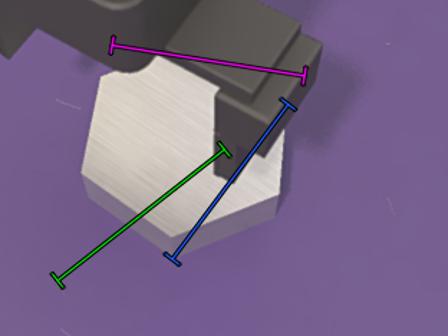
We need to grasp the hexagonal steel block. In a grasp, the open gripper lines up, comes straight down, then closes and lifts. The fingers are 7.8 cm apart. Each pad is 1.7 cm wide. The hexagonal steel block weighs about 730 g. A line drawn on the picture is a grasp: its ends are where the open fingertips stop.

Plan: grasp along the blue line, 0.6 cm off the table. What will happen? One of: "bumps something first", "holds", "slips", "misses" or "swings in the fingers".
holds
